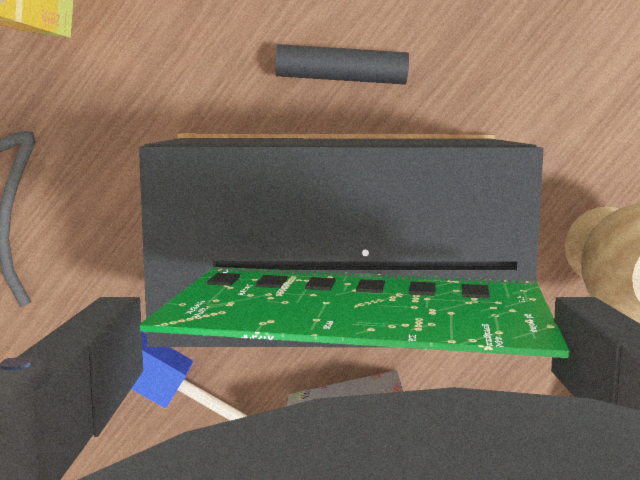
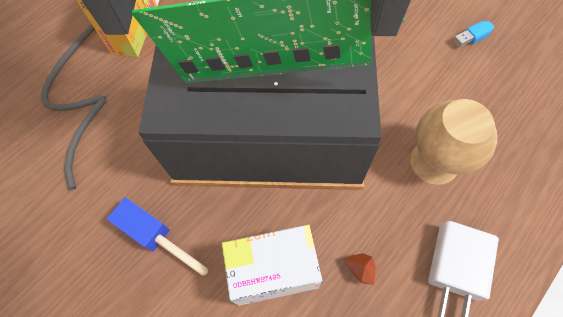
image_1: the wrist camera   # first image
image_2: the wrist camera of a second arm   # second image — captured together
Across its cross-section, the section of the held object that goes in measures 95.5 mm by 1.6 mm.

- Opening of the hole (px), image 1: [365, 265]
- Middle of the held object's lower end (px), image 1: [368, 276]
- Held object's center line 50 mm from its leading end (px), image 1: [344, 335]
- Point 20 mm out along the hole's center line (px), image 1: [369, 280]
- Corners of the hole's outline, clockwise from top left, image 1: [217, 261], [513, 261], [512, 270], [217, 269]
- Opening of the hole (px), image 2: [275, 90]
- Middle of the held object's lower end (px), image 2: [274, 73]
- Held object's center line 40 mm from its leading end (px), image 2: [253, 19]
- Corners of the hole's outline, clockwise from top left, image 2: [189, 87], [363, 89], [363, 94], [189, 91]
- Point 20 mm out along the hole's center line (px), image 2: [274, 68]
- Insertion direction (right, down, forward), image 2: [0.03, 0.40, 0.92]
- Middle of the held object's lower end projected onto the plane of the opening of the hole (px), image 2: [275, 90]
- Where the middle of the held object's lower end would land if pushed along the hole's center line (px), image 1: [365, 264]

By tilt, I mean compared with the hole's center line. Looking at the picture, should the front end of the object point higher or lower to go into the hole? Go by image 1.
lower

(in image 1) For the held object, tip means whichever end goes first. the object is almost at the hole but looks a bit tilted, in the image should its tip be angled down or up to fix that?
its tip should be angled down.

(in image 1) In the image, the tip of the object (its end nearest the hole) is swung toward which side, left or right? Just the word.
right

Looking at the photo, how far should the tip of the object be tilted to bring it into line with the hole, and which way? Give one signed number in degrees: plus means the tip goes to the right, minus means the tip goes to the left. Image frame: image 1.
-10°

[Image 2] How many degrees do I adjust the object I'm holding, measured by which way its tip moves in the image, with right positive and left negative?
-10°
